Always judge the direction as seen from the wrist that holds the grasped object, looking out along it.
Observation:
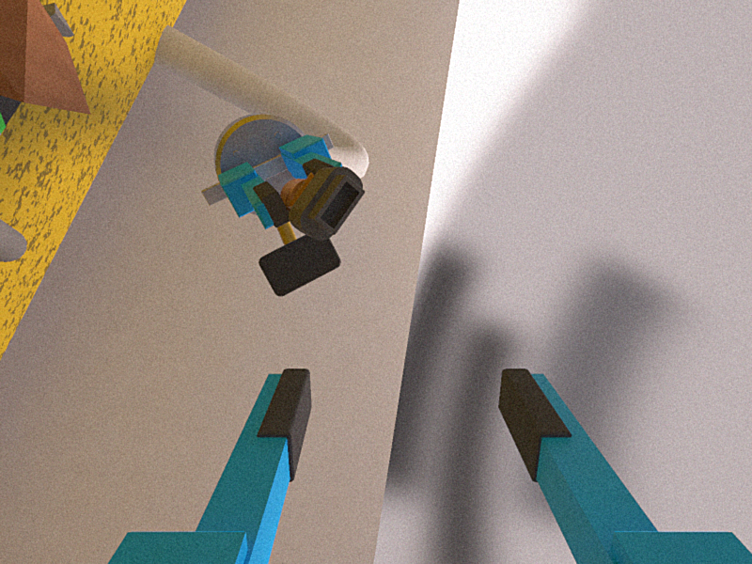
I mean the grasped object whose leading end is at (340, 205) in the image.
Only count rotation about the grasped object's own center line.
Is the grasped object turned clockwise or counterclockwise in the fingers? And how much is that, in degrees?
27 degrees clockwise
